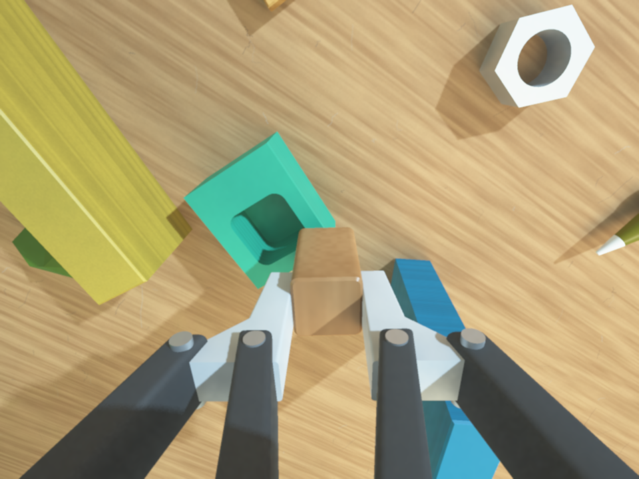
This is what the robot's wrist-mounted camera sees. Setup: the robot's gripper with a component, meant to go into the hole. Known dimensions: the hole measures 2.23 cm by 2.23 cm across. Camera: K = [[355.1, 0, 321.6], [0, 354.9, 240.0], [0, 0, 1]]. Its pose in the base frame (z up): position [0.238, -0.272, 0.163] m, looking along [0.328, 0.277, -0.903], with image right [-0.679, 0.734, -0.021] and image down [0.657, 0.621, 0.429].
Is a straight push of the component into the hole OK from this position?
No. Roll the component 30.0° anticlockwise, as seen from its tail end. Shift the component 20.7 mm to the left. Then guide it straight in.
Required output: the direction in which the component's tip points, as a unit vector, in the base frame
[0.01, -0.01, -1.00]
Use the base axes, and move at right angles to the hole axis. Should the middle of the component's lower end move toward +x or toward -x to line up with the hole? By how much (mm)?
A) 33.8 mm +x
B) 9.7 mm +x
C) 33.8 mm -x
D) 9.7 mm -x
B
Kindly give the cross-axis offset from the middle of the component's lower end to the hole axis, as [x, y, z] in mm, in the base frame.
[9.7, -18.3, 0.0]
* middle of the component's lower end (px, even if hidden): (326, 251)
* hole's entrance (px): (270, 231)
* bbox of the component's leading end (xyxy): [300, 228, 351, 273]
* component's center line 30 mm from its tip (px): (327, 302)
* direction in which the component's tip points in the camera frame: [0.01, -0.42, 0.91]
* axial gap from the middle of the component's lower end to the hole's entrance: 5.1 mm
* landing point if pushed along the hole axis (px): (327, 245)
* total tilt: 0.7°
